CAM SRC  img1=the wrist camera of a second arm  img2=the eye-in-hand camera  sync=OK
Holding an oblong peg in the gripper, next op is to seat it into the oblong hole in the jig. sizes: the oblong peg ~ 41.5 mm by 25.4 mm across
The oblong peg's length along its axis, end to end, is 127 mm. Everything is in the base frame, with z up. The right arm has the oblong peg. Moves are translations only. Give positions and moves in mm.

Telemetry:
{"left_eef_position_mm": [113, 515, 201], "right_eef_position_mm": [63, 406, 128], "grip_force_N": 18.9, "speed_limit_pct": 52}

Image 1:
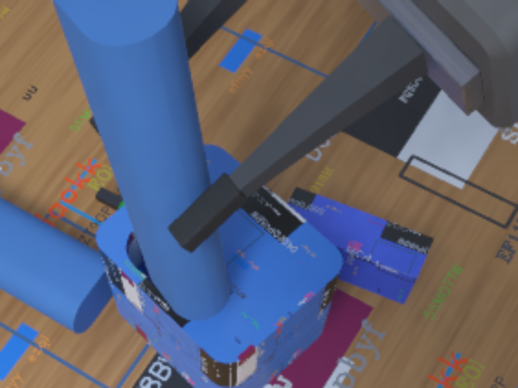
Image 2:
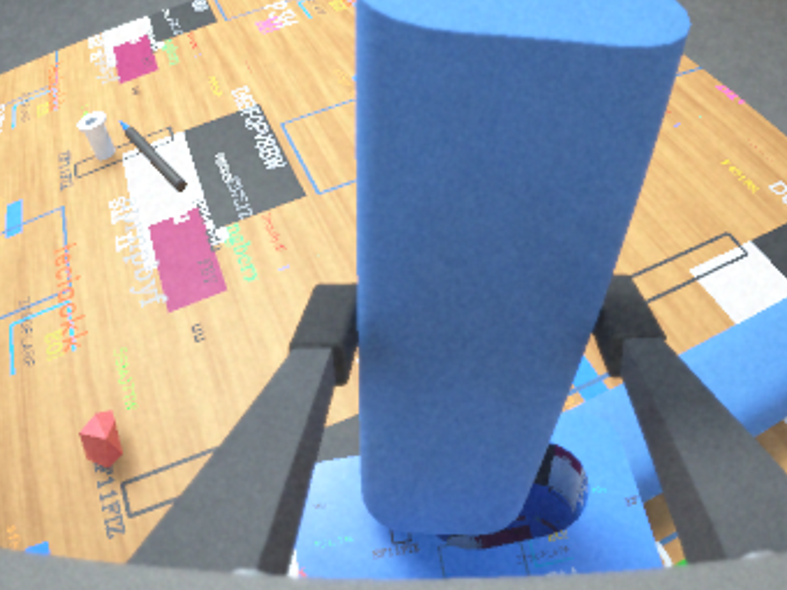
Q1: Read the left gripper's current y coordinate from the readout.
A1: 515
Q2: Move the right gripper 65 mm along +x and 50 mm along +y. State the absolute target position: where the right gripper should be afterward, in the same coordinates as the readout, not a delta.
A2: [128, 456, 128]
